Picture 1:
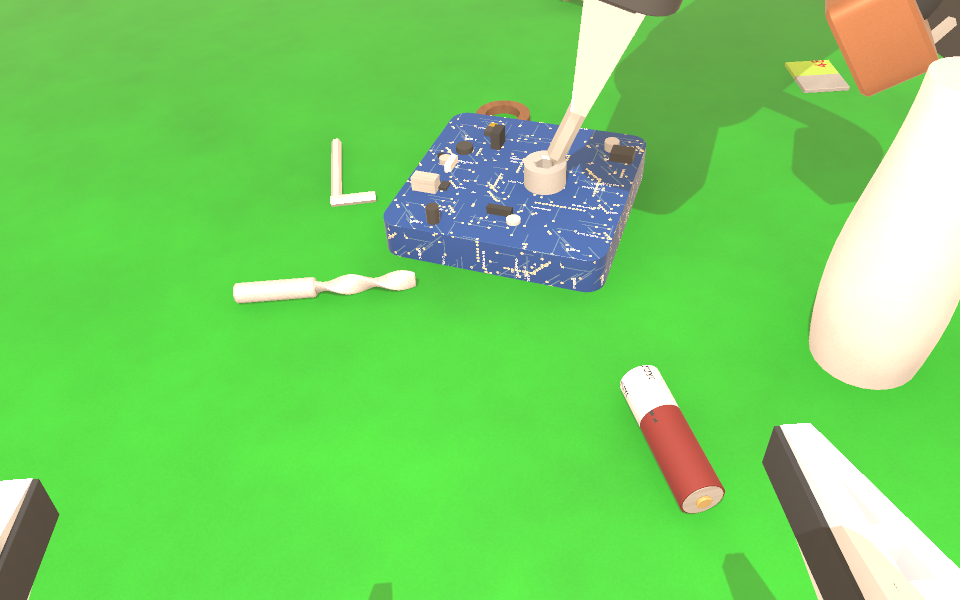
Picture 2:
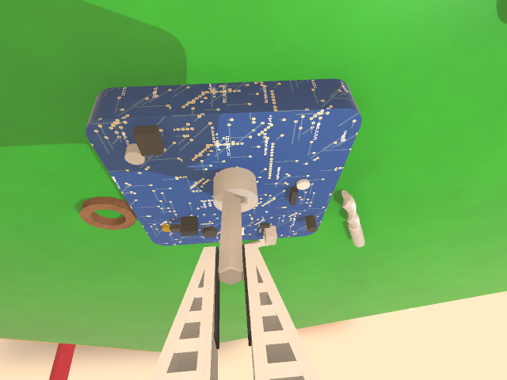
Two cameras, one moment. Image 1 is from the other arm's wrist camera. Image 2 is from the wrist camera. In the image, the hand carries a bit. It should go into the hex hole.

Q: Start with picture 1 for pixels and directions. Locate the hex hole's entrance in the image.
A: (545, 162)
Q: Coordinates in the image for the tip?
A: (555, 155)
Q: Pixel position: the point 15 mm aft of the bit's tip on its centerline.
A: (569, 128)
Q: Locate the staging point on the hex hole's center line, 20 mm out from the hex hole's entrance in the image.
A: (545, 120)
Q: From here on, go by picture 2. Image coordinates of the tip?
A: (231, 202)
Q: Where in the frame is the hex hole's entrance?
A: (235, 201)
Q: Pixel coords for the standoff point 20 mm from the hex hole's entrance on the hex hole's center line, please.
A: (238, 247)
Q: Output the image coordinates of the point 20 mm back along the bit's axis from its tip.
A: (231, 237)
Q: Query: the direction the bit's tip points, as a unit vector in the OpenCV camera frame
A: [-0.05, -0.55, 0.84]
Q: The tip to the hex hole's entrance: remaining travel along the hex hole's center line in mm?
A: 3 mm
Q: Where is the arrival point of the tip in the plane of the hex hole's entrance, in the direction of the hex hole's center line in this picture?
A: (231, 196)
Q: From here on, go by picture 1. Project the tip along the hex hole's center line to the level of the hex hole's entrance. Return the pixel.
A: (554, 161)
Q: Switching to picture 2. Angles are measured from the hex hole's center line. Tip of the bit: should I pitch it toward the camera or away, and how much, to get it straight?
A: Toward, 22°
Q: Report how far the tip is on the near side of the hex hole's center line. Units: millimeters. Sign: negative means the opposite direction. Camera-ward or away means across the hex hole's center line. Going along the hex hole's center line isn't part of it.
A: 4
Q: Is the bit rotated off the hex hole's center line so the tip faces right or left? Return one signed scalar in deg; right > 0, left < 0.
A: 2
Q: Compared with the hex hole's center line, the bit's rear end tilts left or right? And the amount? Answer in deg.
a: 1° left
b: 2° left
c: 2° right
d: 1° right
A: b
